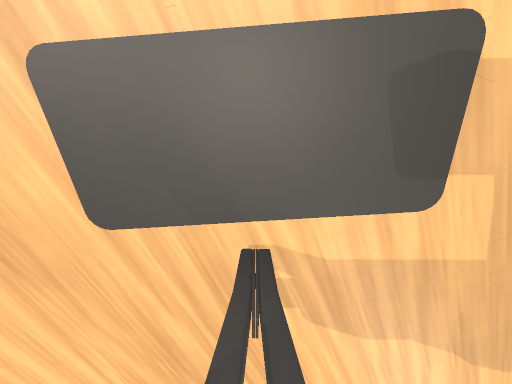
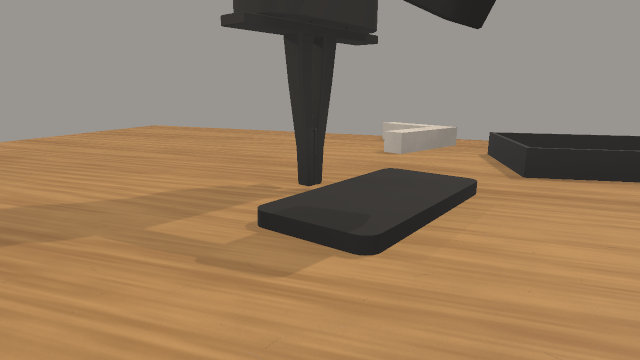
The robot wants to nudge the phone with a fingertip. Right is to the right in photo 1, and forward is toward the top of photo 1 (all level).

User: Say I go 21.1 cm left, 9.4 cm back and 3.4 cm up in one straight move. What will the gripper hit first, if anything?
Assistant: Nothing
